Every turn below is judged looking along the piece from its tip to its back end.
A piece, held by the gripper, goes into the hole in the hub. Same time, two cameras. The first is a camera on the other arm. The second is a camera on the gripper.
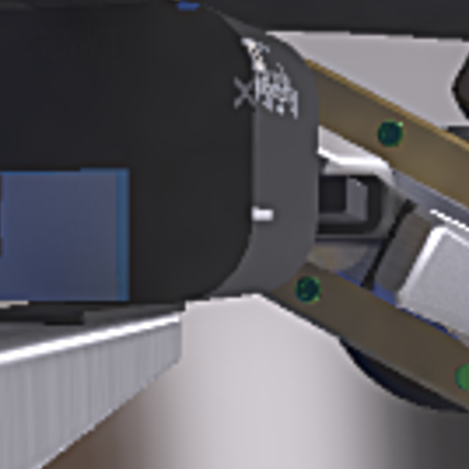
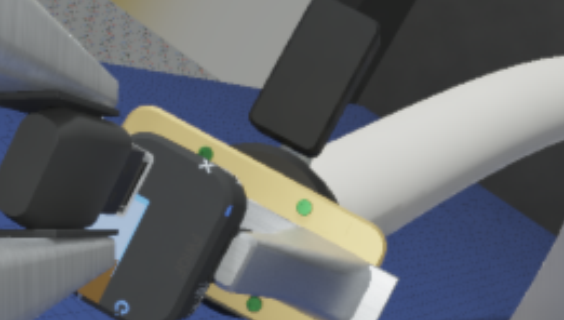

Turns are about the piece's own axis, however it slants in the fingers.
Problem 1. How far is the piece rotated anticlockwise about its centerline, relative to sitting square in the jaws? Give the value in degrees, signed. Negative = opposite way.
27.6
